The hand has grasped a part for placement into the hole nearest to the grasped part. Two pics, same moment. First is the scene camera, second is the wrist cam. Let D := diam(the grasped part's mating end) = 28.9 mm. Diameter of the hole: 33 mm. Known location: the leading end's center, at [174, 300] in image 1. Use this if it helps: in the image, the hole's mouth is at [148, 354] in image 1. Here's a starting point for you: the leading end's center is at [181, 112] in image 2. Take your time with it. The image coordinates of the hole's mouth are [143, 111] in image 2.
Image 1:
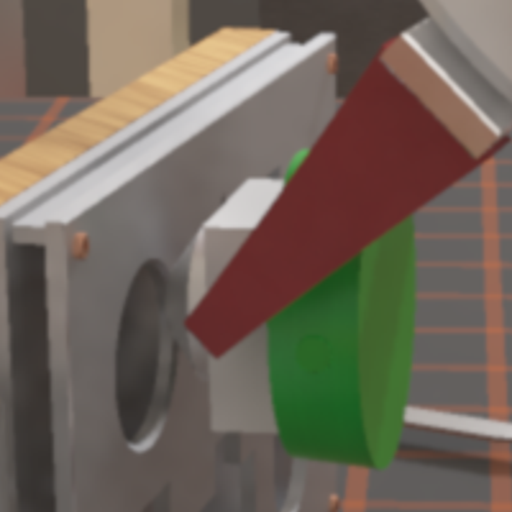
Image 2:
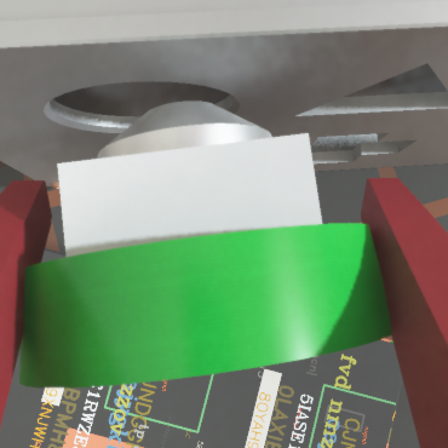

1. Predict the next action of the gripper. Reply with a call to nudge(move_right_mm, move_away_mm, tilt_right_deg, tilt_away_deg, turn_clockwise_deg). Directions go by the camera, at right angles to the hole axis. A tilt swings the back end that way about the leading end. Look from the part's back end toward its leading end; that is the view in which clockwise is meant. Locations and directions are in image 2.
nudge(-6.5, 8.8, -4, 2, 0)
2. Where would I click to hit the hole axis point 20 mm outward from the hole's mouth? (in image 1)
[254, 363]
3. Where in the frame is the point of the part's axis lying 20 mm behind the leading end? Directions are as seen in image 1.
[282, 303]
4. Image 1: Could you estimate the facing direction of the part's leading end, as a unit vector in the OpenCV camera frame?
[-0.98, -0.03, 0.21]
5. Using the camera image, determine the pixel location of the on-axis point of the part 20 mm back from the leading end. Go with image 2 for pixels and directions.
[195, 229]
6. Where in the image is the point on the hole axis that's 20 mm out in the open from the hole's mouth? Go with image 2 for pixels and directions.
[149, 220]
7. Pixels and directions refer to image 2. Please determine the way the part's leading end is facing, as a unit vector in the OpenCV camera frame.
[-0.13, -0.98, 0.15]
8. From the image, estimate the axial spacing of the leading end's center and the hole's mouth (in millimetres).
3
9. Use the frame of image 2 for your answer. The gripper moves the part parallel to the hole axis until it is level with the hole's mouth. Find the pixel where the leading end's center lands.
[180, 96]
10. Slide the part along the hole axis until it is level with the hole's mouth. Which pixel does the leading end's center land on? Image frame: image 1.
[159, 299]
